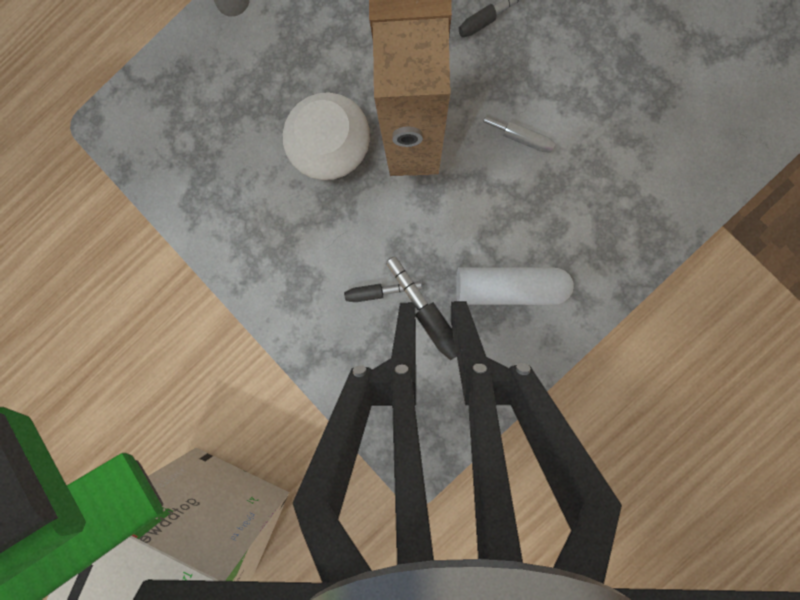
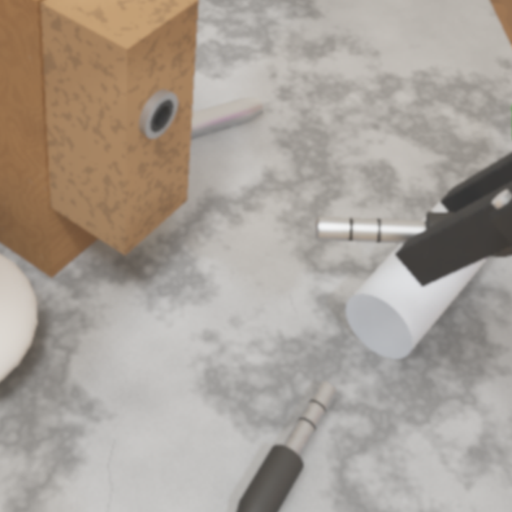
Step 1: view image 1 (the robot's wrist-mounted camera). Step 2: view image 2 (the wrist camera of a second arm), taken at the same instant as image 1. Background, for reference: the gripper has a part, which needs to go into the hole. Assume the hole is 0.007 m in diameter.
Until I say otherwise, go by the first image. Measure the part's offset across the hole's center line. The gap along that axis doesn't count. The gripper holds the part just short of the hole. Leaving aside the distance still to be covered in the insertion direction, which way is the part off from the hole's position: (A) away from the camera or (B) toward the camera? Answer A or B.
B
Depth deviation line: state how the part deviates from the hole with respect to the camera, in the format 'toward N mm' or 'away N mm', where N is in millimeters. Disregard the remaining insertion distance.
toward 1.7 mm
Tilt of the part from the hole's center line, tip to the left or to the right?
Left
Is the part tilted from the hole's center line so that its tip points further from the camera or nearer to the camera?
Further
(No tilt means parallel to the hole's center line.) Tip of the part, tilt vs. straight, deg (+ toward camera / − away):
-7°
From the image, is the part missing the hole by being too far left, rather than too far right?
Yes
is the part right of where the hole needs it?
no
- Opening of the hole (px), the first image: [407, 139]
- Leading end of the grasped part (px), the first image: [390, 259]
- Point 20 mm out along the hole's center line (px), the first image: [408, 177]
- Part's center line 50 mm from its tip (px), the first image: [447, 342]
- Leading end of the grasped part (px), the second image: [315, 228]
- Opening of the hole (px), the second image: [161, 116]
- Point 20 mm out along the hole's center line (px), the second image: [214, 145]
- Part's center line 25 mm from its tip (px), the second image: [408, 231]
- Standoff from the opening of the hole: 61.9 mm
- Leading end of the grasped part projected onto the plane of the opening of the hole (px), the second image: [140, 127]
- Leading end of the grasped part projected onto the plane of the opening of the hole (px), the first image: [388, 138]
